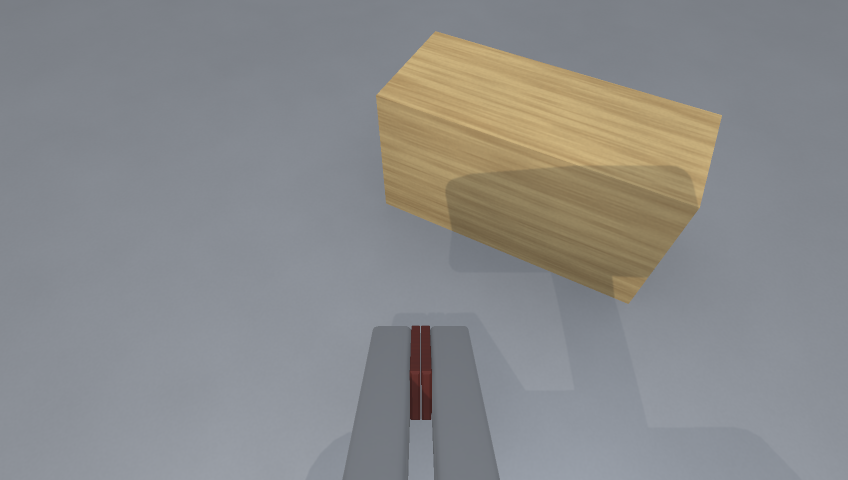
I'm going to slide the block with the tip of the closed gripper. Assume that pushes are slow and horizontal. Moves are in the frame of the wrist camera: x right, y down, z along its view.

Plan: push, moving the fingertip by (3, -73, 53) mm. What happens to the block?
It slides, and turns clockwise by about 40° (seen from above).

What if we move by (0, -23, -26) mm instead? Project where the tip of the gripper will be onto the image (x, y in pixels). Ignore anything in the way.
(419, 260)
